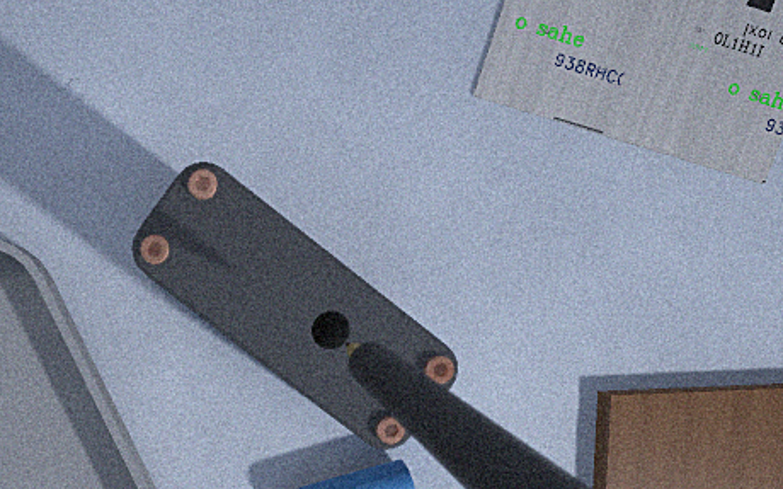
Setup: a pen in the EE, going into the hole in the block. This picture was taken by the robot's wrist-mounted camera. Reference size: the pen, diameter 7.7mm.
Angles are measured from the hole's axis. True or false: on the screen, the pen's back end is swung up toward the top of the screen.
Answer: False
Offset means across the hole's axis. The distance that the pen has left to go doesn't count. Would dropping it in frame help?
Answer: No
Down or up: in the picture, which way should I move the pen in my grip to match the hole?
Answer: up
